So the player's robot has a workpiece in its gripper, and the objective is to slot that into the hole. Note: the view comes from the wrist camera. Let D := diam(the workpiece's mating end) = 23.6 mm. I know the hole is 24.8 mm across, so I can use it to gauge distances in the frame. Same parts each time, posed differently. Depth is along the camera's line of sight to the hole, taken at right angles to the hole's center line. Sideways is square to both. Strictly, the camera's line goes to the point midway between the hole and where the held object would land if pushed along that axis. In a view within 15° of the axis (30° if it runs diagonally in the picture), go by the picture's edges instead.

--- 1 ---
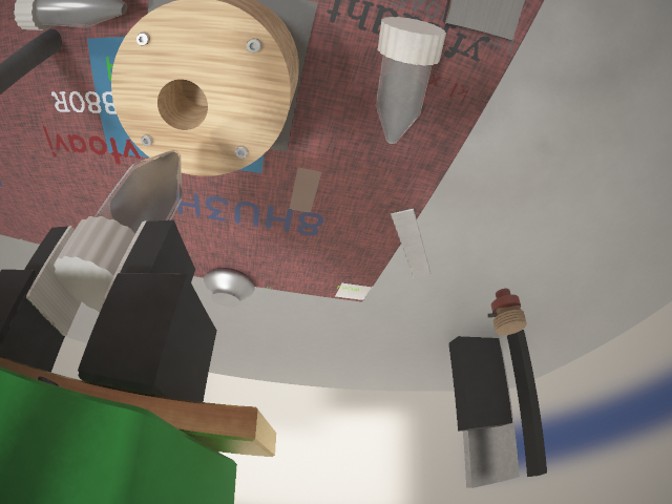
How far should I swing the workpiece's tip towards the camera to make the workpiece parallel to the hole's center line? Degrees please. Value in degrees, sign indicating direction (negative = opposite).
-3

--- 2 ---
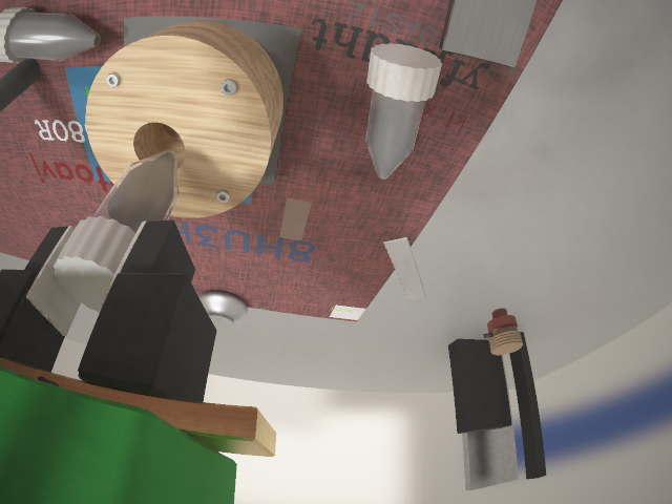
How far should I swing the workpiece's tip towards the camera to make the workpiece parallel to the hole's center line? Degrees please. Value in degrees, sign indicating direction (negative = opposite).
-1
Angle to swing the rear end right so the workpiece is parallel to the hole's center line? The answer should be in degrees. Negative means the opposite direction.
-2

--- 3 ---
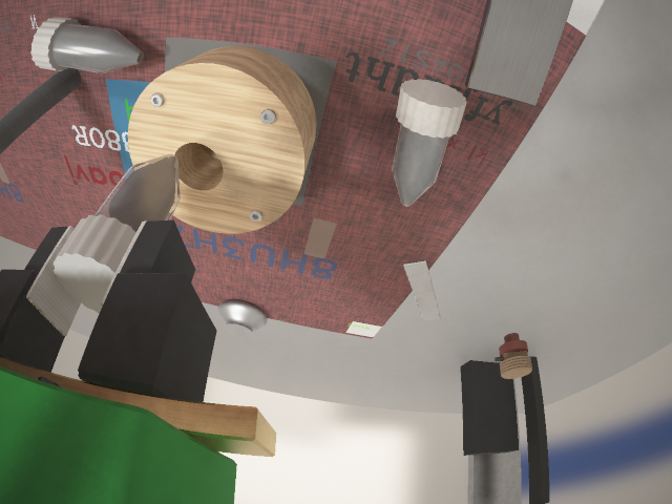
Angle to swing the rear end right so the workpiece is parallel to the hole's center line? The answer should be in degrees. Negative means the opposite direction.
-5

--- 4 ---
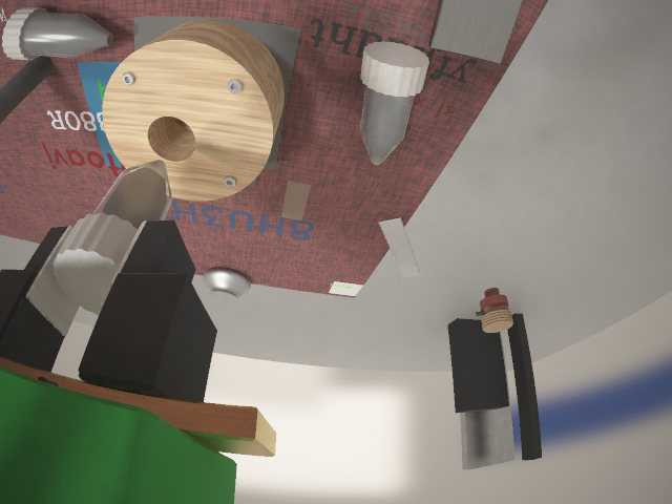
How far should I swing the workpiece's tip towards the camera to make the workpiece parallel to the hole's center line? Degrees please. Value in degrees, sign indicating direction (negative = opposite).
9
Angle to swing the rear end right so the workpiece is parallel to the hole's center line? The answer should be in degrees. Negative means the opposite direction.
0

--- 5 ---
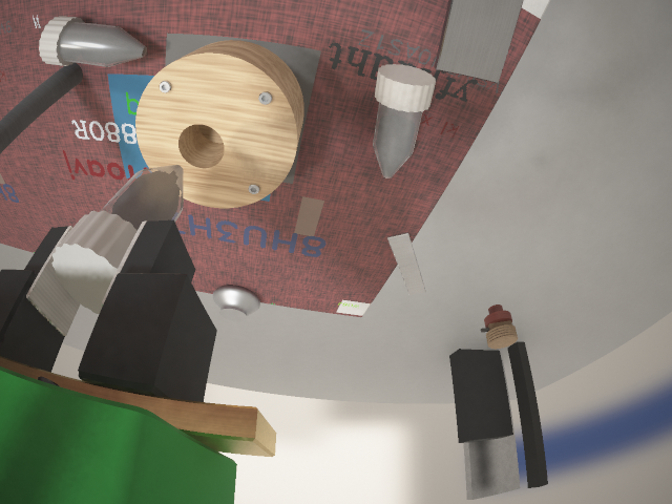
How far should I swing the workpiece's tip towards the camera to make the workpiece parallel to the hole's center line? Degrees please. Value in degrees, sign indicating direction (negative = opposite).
2
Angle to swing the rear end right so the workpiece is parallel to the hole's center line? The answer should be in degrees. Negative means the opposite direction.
3

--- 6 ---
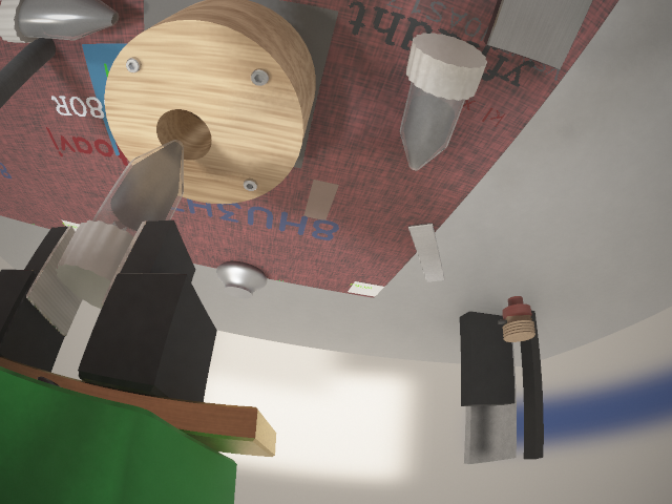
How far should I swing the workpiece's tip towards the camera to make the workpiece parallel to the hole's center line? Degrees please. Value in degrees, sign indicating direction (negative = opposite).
-1

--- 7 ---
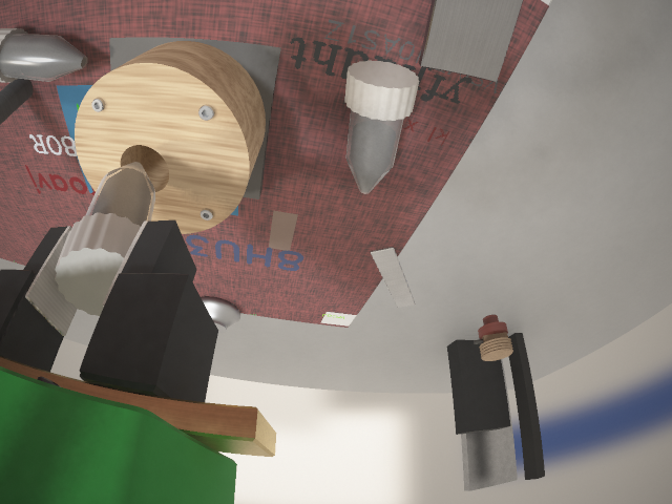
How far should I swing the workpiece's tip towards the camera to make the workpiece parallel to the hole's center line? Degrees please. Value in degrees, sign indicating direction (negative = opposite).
14
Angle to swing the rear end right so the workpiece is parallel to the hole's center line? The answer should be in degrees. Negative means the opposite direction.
-10

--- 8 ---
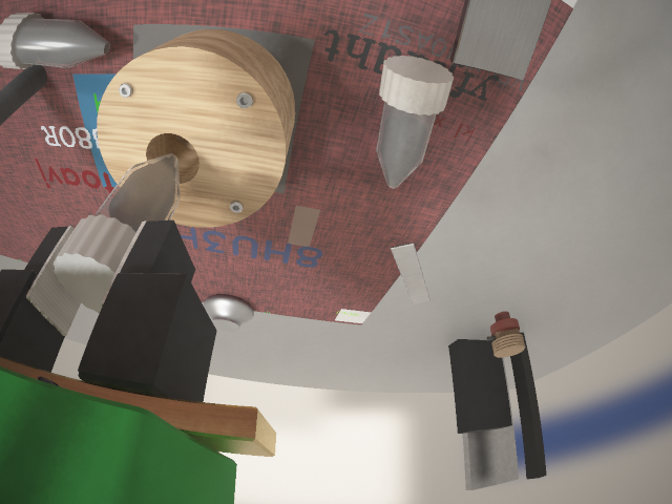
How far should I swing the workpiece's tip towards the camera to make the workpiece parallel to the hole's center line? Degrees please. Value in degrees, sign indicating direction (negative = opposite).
0
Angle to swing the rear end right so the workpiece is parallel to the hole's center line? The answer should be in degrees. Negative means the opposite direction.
0
